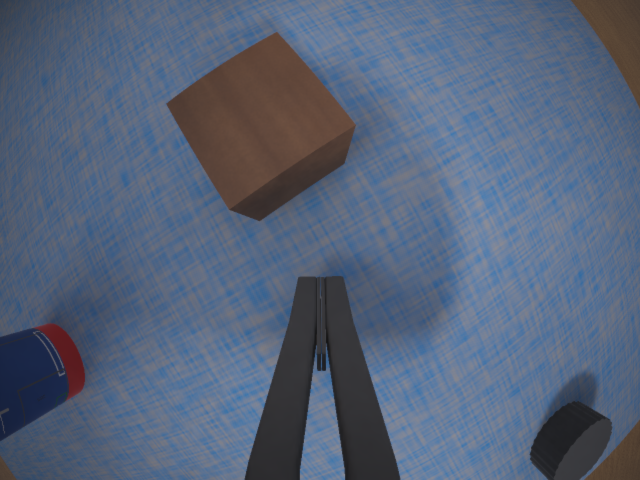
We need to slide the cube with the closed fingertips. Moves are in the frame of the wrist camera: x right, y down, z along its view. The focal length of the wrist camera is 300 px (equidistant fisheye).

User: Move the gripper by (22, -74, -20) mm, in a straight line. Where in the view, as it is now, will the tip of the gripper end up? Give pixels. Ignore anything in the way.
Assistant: (384, 76)

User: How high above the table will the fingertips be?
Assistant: 33 mm

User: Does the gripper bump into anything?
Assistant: Yes.

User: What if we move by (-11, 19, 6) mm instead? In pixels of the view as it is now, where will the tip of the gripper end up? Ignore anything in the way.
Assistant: (294, 330)

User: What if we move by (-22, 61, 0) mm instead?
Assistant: (268, 422)
